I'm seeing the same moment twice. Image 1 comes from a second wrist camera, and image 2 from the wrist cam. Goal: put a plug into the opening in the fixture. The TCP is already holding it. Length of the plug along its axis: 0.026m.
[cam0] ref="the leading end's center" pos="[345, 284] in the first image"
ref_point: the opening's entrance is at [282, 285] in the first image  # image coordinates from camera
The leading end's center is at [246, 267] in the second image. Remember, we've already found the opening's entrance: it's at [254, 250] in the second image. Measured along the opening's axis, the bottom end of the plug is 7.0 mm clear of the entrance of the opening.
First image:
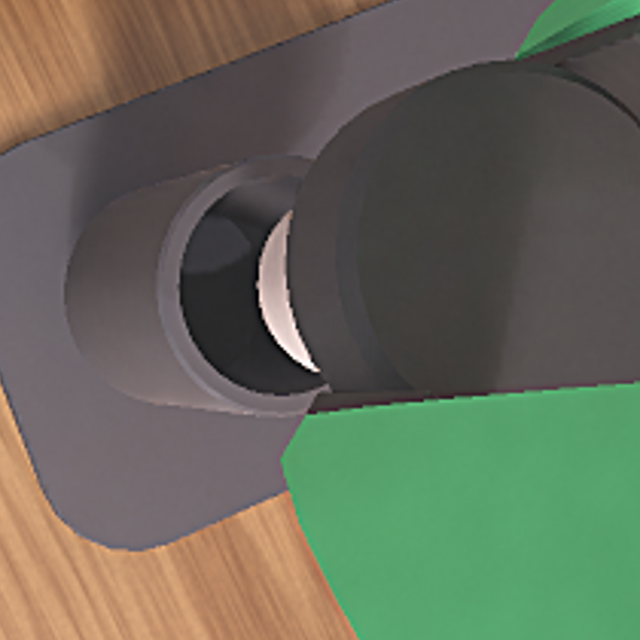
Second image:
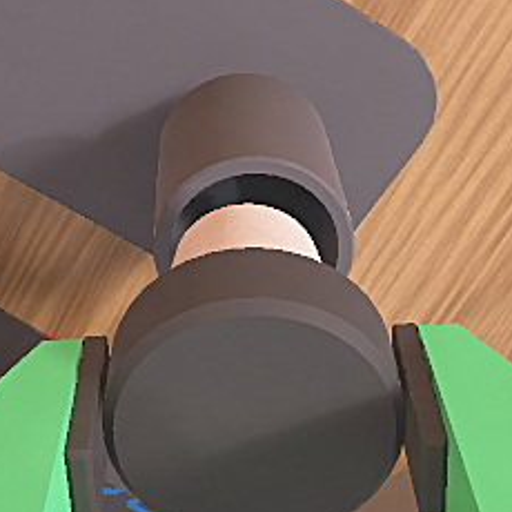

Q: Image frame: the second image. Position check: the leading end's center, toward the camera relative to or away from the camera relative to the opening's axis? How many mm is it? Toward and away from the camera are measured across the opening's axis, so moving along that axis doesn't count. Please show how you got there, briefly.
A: The second image: leading end at [246, 267], opening at [254, 250]
The first image: leading end at [345, 284], opening at [282, 285]
Let g be the gap along the axis, d the offset away from the second image's camera, and s the offset to the right in the second image
s ≈ -1.0 mm
In the second image it looks 1.7 mm out along the axis: 0.48 g + 0.88 d + 0.01 s = 1.7
In the first image it looks 5.0 mm out along the axis: 0.42 g - 0.75 d - 0.51 s = 5.0
Solving: g = 7.2 mm, d = -2.0 mm
Answer: Toward, 2.0 mm

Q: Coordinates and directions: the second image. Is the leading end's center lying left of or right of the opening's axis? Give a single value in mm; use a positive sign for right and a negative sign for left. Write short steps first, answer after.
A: Leading end at [246, 267], opening at [254, 250]
Gap along the axis ≈ 7.0 mm
Pushed straight in, it lands at [243, 235]
Its miss has a component of 9.3 px left
Scale that way ≈ 9.06 px/mm
Offset = 9.3 / 9.06 = 1.0 mm
Answer: -1.0

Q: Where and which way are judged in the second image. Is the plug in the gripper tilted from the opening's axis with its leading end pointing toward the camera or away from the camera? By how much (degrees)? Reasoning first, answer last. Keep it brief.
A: If it were straight, the plug would be seen about 30° from end-on
It's seen about 32° from end-on
Its back end leans 32 - 30 = 2° away from the camera, so its leading end points toward the camera
Answer: Toward, 2 deg

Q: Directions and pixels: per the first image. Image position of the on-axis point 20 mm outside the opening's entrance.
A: [401, 276]

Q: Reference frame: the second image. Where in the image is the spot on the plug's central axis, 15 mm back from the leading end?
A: [250, 354]

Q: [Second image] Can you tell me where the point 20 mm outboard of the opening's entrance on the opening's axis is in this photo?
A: [265, 353]

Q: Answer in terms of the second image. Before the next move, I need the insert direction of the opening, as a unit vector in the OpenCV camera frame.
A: [0.00, -0.35, 0.94]

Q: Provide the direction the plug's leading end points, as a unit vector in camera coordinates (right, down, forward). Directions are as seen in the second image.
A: [0.02, -0.39, 0.92]

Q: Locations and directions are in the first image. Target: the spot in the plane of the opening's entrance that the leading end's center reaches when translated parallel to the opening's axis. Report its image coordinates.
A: [306, 286]
